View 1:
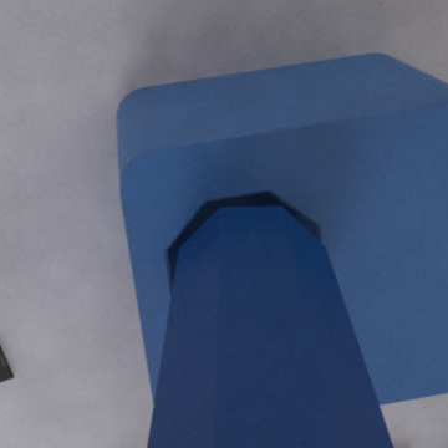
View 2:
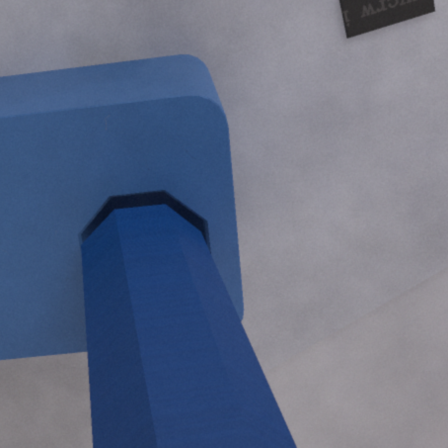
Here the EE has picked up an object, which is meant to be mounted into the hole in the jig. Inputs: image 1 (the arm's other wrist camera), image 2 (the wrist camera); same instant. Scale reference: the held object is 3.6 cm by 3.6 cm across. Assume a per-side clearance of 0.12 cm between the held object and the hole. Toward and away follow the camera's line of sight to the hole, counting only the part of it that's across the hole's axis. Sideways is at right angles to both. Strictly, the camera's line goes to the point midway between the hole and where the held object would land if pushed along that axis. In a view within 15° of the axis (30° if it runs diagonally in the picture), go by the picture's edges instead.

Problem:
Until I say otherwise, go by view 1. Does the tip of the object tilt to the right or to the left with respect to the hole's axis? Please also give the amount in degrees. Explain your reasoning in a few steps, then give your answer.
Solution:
Tip at [252, 273]
50 mm back along its center line: [262, 393]
If it were straight, that would be at [306, 404]
The difference has a component of 37.0 px to the left
At about 5.49 px/mm, that's 37.0 / 5.49 = 6.7 mm
Its back end leans asin(6.7 / 50) = 8° that way, so its tip points to the right
=> 8° right
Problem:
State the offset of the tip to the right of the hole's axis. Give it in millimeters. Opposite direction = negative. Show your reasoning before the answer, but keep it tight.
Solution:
Tip at [252, 273], hole at [246, 267]
Gap along the axis ≈ 3.2 mm
Pushed straight in, it lands at [249, 267]
Its miss has a component of 3.7 px to the right
Scale that way ≈ 3.93 px/mm
Offset = 3.7 / 3.93 = 0.9 mm
=> 0.9
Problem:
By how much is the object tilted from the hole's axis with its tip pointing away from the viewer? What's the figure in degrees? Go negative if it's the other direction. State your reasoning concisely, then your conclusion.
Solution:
Tip at [252, 273]
50 mm back along its center line: [262, 393]
If it were straight, that would be at [306, 404]
The difference has a component of 23.8 px toward the viewer
At about 4.7 px/mm, that's 23.8 / 4.7 = 5.1 mm
Its back end leans asin(5.1 / 50) = 6° that way, so its tip points away from the viewer
=> 6
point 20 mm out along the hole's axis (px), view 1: [262, 309]
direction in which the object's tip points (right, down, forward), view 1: [0.07, -0.19, 0.98]
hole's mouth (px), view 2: [145, 251]
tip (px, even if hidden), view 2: [142, 257]
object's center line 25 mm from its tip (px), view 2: [154, 308]
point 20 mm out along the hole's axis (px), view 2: [143, 287]
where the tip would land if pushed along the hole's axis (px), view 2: [142, 252]
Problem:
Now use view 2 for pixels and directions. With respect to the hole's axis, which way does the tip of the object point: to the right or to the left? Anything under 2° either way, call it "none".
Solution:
left
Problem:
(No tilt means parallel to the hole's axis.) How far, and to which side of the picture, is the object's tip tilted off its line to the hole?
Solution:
9° to the left
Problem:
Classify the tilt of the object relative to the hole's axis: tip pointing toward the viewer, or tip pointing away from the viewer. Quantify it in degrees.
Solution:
2° toward
